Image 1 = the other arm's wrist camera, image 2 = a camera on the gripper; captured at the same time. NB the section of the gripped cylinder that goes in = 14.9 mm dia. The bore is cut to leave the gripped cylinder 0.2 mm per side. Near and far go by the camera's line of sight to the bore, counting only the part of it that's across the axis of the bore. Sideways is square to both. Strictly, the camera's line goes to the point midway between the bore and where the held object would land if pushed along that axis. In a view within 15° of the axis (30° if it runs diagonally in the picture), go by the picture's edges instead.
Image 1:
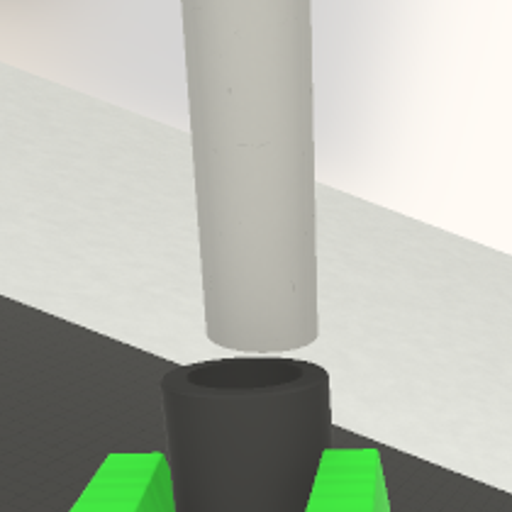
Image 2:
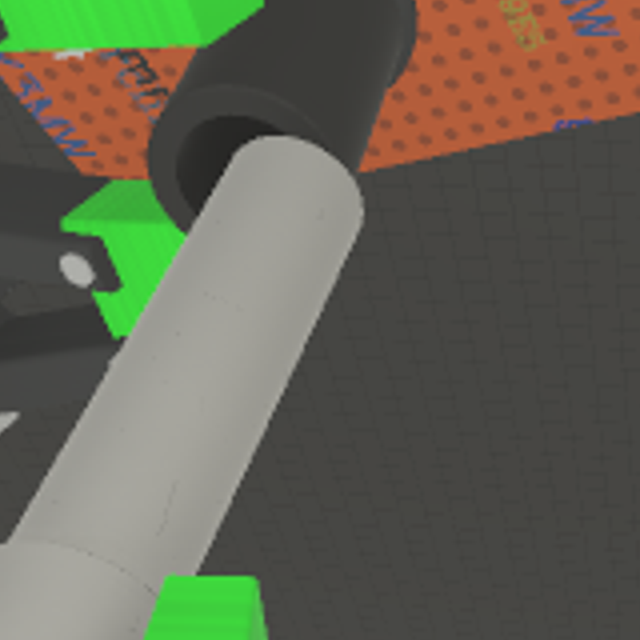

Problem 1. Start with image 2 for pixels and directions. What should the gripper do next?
Tilt the gripped cylinder's back end 3.4 degrees right and 8.9 degrees towards the camera, pivoting on its tip. Move the gripped cylinder 5.3 mm left and 3.6 mm away from the camera. Then push it straight in.
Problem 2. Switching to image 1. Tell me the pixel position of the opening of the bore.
(245, 374)
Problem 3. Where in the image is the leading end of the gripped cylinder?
(263, 332)
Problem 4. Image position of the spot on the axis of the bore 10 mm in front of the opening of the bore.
(239, 300)
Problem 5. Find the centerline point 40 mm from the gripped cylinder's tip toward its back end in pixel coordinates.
(248, 22)
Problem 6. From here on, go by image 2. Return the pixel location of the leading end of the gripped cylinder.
(295, 196)
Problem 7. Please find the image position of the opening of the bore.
(246, 180)
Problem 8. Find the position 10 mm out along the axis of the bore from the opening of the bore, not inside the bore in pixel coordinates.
(225, 225)
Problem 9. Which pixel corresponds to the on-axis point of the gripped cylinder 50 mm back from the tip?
(125, 519)
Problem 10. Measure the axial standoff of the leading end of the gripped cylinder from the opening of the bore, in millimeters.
4.4 mm
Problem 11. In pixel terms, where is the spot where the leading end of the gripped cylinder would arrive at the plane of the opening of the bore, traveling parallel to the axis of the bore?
(303, 177)
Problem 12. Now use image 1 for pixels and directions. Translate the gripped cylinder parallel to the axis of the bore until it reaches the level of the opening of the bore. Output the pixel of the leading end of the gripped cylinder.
(265, 363)
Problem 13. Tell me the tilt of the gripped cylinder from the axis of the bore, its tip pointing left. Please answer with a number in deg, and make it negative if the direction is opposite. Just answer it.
1.7
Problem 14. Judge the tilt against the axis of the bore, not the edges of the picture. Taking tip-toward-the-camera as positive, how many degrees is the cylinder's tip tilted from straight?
-9.3 degrees
